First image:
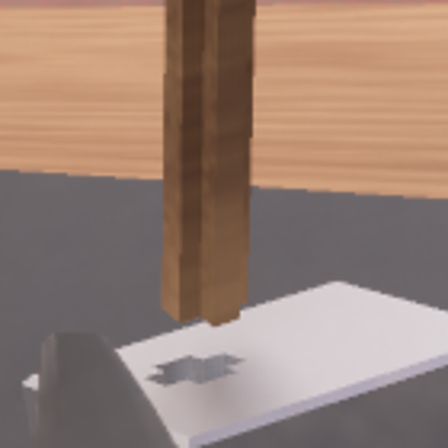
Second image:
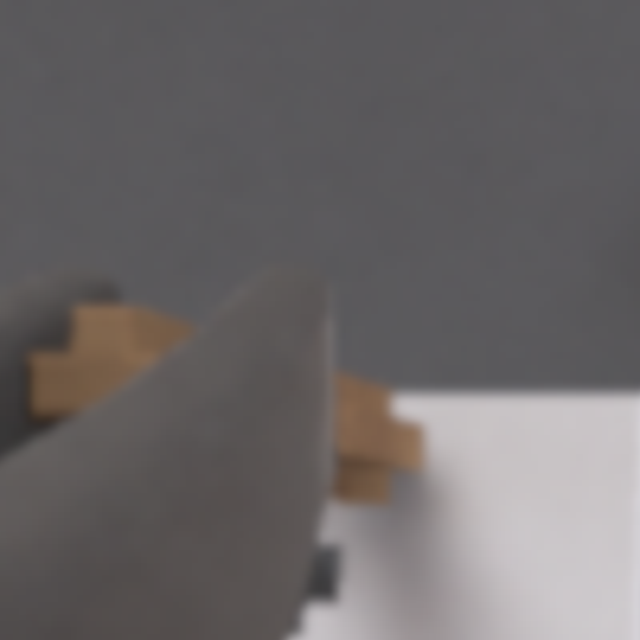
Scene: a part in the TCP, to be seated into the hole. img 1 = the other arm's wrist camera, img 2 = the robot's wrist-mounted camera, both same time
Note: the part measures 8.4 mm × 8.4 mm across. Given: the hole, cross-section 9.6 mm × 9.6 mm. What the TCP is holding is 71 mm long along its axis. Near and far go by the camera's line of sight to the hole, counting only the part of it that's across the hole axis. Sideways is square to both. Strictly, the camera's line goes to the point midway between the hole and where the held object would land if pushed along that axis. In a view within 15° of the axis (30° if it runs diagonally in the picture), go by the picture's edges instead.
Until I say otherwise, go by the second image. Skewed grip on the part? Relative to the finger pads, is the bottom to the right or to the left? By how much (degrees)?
0 degrees
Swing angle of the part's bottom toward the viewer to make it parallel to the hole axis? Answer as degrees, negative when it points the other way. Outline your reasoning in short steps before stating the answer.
Bottom at (370,447)
50 mm back along its center line: (200,409)
If it were straight, that would be at (219,153)
The difference has a component of 193.1 px toward the viewer
At about 15.21 px/mm, that's 193.1 / 15.21 = 12.7 mm
Its top leans asin(12.7 / 50) = 15° that way, so its bottom points away from the viewer
Answer: 15
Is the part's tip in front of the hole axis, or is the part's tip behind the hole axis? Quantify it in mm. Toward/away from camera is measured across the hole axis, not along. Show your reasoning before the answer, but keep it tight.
The second image: bottom at (370,447), hole at (278,573)
The first image: bottom at (204,308), hole at (194,369)
Let g be the gap along the axis, d the offset away from the second image's camera, and s the offset to the right in the second image
s ≈ 10.6 mm
In the second image it looks 3.8 mm out along the axis: 0.37 g + 0.93 d - 0.06 s = 3.8
In the first image it looks 6.2 mm out along the axis: 0.96 g + 0.14 d + 0.25 s = 6.2
Solving: g = 3.2 mm, d = 3.5 mm
Answer: 3.5 mm behind
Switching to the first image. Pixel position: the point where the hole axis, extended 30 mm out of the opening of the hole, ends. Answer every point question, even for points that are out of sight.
(150,80)
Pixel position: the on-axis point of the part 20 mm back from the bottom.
(207,138)
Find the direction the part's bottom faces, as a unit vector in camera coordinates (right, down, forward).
[0.00, 0.84, 0.54]
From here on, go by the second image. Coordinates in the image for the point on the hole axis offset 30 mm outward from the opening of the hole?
(182,429)
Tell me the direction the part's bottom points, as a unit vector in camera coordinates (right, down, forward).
[0.00, 0.09, 1.00]
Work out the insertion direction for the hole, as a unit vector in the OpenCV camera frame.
[0.00, 0.39, 0.92]
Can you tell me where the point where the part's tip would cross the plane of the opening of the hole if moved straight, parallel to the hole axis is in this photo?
(378,462)
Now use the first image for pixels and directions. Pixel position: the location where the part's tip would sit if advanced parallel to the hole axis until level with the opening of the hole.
(209,336)
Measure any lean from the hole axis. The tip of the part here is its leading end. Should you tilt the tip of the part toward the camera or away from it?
toward
